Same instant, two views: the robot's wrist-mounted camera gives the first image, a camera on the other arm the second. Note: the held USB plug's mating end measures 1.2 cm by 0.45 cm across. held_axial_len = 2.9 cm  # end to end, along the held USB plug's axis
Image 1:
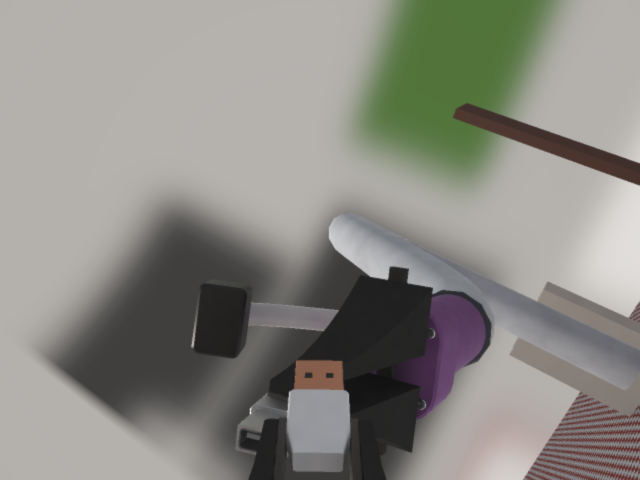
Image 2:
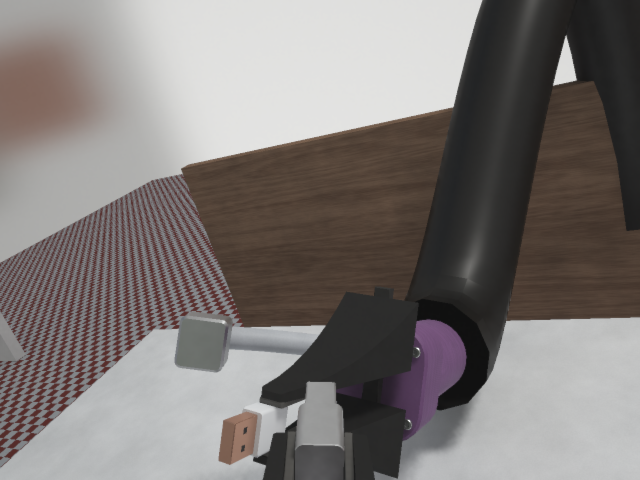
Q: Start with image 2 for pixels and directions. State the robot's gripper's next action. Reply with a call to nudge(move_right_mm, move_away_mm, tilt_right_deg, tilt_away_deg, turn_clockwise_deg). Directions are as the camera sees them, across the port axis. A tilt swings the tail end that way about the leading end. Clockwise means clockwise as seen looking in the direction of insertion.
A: nudge(24.2, -20.0, -28, -13, 2)
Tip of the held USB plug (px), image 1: (319, 366)
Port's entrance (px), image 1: (260, 442)
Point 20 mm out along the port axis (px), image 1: (231, 474)
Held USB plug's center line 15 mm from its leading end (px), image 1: (318, 410)
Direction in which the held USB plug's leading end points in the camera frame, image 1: [0.01, -0.48, 0.88]
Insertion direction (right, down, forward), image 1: [0.26, -0.02, 0.97]
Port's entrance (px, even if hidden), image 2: (320, 407)
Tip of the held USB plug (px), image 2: (226, 442)
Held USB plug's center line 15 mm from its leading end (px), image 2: (255, 430)
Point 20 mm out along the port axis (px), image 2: (321, 372)
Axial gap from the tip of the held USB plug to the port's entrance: 6.9 mm
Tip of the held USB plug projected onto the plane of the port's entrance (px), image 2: (221, 457)
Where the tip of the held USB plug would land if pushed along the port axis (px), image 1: (325, 360)
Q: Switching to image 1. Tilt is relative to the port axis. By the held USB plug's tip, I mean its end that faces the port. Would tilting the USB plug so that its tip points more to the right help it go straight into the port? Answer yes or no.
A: yes
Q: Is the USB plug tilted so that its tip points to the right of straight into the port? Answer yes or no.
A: no
